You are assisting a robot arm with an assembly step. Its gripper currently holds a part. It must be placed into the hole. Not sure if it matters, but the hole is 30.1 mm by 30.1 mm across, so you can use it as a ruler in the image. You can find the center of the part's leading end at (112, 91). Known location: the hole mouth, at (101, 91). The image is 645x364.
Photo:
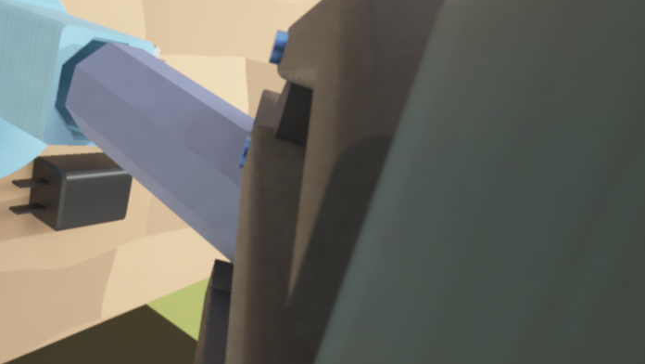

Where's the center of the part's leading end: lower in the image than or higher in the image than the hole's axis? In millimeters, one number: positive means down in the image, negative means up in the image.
-1
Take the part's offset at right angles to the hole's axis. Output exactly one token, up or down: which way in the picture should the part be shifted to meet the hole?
down
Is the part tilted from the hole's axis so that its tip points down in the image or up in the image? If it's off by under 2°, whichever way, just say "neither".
up
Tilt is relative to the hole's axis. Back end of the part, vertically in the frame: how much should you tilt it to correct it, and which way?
9°, up
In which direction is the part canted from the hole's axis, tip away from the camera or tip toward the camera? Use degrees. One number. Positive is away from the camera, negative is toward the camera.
2
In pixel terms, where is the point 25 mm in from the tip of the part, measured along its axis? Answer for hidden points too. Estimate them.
(159, 126)
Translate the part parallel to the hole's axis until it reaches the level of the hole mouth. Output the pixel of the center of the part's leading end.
(102, 87)
